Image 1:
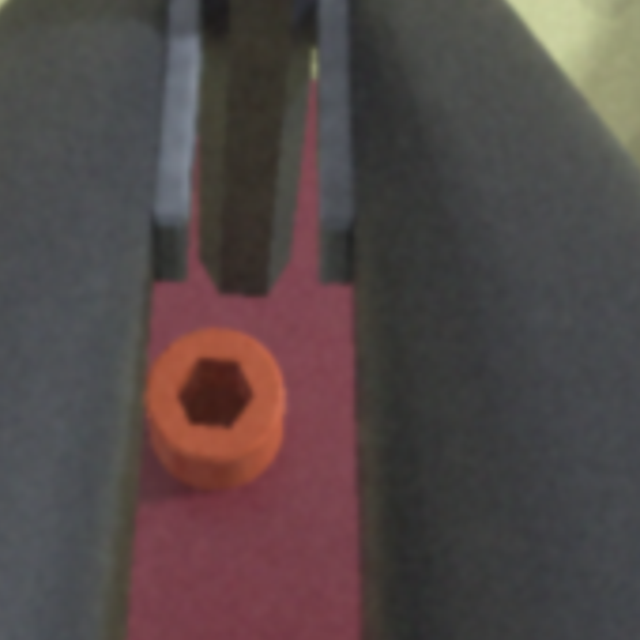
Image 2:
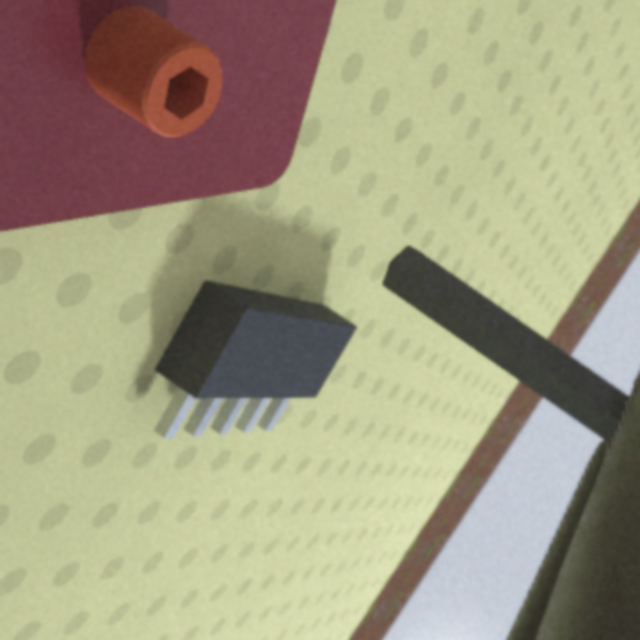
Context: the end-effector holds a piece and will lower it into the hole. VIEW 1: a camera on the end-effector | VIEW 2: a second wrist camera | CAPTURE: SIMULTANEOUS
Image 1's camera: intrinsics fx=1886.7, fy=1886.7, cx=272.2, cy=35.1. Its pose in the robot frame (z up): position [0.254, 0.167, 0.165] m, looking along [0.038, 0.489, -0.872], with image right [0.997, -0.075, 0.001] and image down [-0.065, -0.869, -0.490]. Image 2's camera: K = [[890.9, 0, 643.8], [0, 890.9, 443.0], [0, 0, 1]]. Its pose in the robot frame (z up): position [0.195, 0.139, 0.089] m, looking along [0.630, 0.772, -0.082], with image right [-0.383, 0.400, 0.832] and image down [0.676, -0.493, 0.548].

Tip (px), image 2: [398, 266]
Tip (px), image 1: [243, 260]
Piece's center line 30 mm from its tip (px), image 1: [257, 41]
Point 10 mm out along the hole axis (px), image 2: [255, 137]
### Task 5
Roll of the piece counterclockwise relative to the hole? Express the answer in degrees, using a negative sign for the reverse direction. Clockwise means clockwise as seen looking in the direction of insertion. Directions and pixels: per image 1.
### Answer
5
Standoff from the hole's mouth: 32 mm
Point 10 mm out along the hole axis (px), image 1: [211, 350]
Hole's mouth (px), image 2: [186, 92]
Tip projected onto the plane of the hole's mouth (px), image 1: [248, 412]
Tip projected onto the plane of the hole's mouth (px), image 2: [172, 117]
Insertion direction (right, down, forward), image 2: [-0.83, -0.55, 0.08]
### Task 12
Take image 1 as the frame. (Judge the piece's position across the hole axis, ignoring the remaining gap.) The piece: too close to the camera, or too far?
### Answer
Too close
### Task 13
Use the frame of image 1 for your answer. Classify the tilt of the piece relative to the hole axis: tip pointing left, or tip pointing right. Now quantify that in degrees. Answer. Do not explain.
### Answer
Left, 2 deg
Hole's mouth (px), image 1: [214, 392]
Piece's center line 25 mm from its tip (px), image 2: [579, 391]
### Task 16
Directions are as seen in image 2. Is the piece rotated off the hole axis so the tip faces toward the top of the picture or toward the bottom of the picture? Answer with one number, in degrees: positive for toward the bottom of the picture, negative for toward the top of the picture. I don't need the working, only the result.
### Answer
-1
